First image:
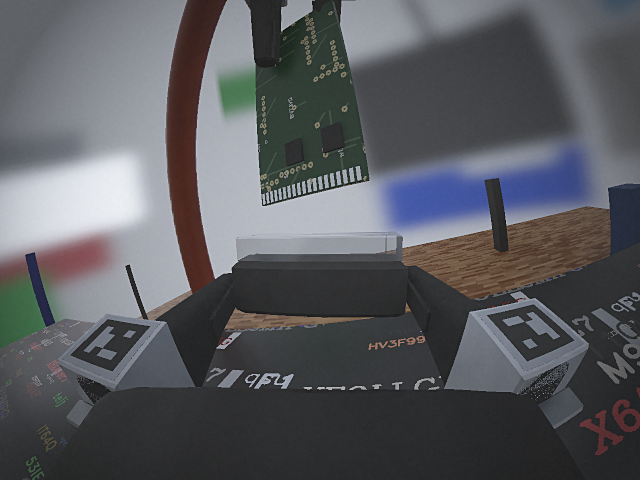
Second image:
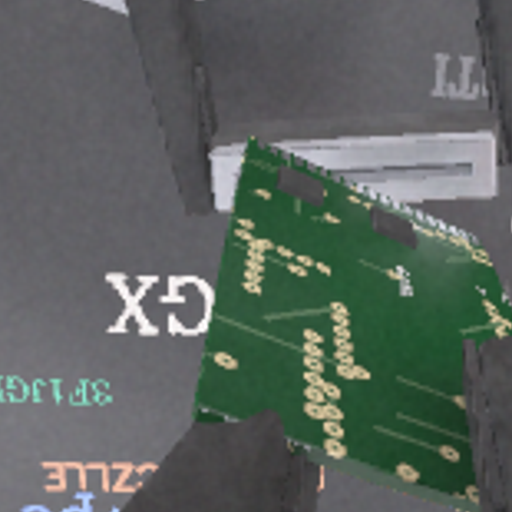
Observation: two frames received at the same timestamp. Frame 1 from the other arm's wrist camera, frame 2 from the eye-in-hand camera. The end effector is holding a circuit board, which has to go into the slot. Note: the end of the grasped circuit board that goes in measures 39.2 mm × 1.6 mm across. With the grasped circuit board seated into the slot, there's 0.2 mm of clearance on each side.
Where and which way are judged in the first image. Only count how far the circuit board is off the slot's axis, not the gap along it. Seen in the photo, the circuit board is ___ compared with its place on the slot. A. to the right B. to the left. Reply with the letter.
B
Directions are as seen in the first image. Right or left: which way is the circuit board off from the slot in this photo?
It's off to the left.
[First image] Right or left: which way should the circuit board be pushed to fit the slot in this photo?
It should be pushed to the right.
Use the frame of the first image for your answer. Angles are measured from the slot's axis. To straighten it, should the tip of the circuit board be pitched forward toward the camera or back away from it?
The tip should be pitched back away from the camera.
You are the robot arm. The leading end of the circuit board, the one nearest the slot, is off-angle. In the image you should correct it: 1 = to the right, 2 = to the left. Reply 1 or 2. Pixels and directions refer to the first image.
2
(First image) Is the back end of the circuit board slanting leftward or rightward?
It slants leftward.
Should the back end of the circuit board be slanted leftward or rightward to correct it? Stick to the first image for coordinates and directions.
It should be slanted rightward.
